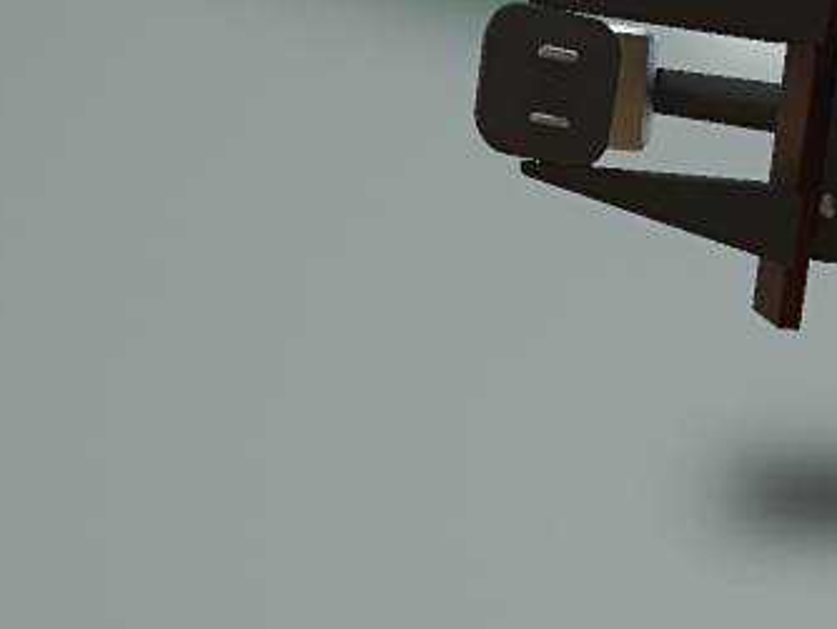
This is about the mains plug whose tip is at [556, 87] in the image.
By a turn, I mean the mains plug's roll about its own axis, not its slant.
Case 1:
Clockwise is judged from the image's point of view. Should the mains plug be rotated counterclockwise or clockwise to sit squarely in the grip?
Counterclockwise
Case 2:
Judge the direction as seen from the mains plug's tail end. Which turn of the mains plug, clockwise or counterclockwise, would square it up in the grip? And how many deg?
4 degrees clockwise
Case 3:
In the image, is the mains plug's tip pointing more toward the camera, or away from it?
Toward
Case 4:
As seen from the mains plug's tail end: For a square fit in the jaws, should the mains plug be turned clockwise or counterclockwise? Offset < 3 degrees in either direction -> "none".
Clockwise
